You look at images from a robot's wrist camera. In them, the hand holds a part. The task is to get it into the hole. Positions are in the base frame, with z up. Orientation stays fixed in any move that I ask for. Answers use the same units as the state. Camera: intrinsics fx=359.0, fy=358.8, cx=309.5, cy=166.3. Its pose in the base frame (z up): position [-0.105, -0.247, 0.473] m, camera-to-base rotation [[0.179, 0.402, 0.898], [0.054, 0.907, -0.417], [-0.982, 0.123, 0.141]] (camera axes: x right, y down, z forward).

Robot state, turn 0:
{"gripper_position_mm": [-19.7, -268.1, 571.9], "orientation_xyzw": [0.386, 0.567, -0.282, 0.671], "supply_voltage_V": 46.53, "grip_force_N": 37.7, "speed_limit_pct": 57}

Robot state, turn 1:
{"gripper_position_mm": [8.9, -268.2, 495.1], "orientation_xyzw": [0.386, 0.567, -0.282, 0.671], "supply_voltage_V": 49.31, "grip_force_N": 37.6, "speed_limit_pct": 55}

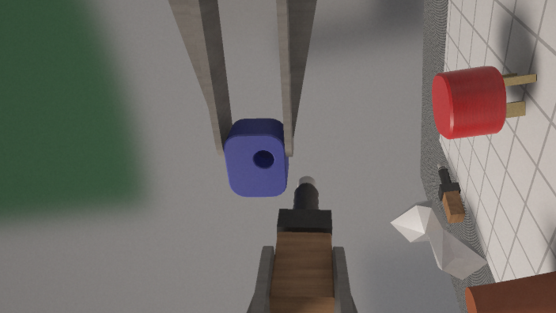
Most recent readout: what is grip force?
37.6 N
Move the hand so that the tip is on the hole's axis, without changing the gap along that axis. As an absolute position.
[-3.3, -275.3, 510.8]
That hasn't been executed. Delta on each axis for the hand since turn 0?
[28.6, -0.1, -76.8]
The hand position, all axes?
[8.9, -268.2, 495.1]
